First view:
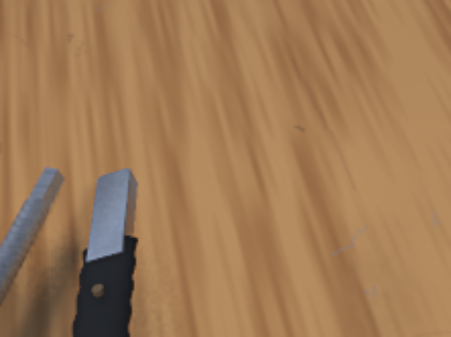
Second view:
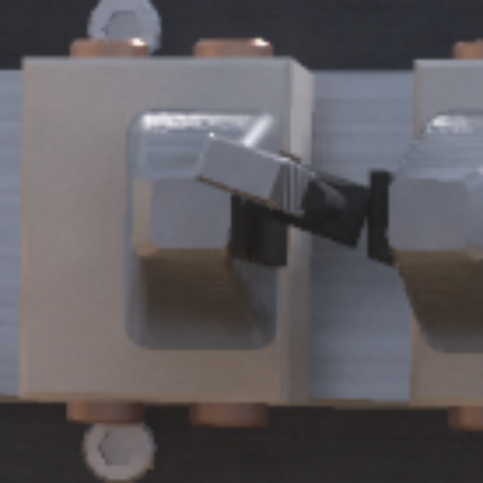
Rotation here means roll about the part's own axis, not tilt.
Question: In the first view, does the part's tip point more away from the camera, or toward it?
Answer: Away
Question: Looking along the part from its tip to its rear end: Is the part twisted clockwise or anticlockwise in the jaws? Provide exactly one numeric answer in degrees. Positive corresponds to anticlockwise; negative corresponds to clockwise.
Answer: -19
